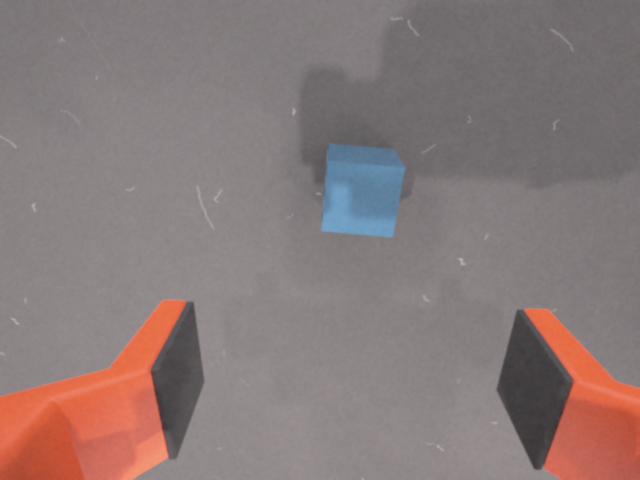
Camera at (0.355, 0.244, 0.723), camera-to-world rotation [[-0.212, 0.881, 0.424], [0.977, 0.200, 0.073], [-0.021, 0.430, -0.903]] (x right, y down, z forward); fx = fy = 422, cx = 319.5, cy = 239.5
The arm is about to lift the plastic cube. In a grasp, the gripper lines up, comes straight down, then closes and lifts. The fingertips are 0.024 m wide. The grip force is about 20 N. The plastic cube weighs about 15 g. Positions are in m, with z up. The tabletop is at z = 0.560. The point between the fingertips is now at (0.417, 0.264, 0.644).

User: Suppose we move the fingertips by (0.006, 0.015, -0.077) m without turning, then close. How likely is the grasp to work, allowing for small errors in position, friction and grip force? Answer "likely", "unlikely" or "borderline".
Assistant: unlikely

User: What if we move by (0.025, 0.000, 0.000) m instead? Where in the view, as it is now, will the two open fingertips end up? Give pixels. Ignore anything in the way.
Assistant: (191, 417) and (466, 425)

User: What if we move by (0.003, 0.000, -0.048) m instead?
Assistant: (238, 259) and (448, 263)

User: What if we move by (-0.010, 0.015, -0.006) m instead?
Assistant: (271, 305) and (569, 313)

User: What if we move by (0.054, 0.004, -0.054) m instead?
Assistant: (234, 362) and (410, 367)

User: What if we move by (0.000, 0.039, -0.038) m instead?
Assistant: (354, 288) and (576, 293)
